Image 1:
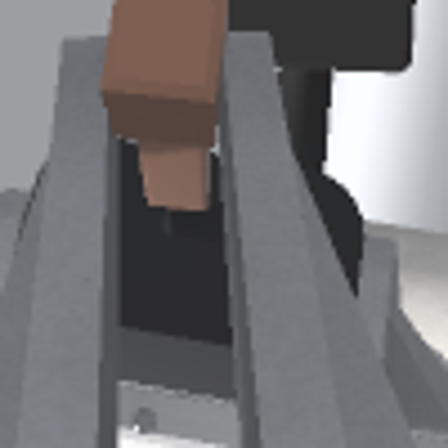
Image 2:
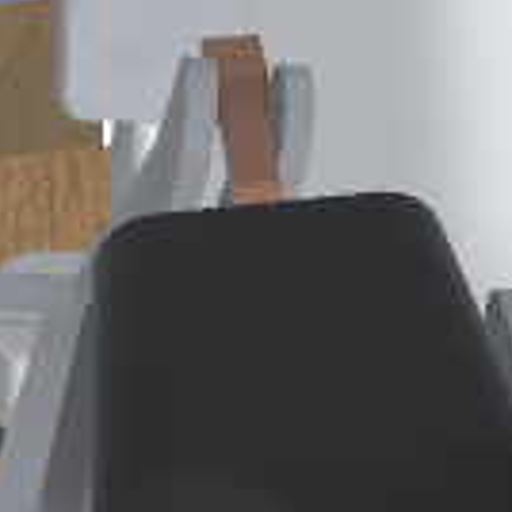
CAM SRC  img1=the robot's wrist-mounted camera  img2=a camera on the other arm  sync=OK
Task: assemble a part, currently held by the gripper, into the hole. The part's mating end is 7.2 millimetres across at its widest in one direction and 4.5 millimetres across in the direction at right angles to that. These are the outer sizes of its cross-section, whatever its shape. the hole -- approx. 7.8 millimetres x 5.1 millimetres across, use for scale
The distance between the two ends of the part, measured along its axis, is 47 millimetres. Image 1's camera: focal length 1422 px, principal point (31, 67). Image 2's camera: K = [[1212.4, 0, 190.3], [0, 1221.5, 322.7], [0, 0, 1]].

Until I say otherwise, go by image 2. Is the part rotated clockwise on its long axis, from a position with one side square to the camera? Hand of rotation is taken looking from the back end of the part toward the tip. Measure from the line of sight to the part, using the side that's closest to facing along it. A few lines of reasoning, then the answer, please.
Across its tip, its midline runs from (232, 198) to (282, 195)
Square to the camera, that would run from (233, 202) to (282, 191)
So it's rolled about 10° counterclockwise
So: No
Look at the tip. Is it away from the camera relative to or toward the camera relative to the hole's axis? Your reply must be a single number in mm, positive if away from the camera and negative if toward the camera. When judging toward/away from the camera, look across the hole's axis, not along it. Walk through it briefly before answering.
Image 2: tip at (257, 196), hole at (269, 268)
Image 1: tip at (179, 190), hole at (193, 219)
Let g be the gap along the axis, d the offset away from image 2's camera, and s the offset to the right in image 2
s ≈ 0.5 mm
In image 2 it looks 10.3 mm out along the axis: 0.56 g - 0.83 d = 10.3
In image 1 it looks 3.5 mm out along the axis: 0.27 g - 0.91 d + 0.33 s = 3.5
Solving: g = 23.1 mm, d = 3.2 mm
So: 3.2
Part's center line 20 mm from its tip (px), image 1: (173, 137)
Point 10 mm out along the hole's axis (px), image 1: (192, 198)
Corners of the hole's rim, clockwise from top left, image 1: (168, 197), (225, 206), (219, 242), (161, 233)
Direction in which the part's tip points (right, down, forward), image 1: [0.12, 0.36, 0.92]
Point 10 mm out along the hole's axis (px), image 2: (260, 227)
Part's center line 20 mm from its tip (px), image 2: (244, 133)
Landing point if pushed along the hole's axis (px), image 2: (277, 287)
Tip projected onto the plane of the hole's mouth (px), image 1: (182, 240)
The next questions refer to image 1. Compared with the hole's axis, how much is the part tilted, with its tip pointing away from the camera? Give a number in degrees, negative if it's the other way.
0
